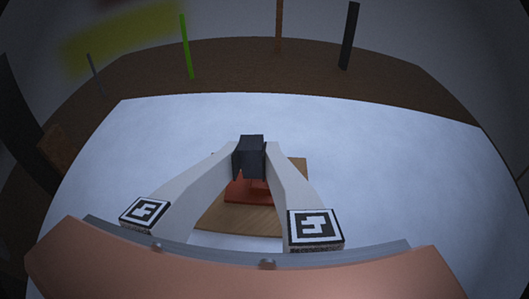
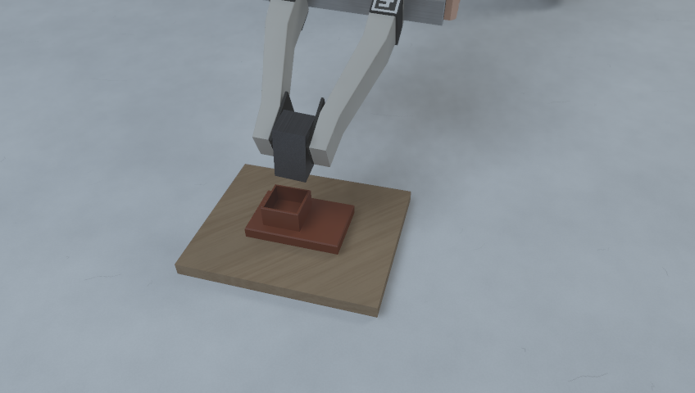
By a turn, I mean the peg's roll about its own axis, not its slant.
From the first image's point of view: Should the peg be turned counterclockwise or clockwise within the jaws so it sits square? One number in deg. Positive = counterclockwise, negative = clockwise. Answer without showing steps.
0
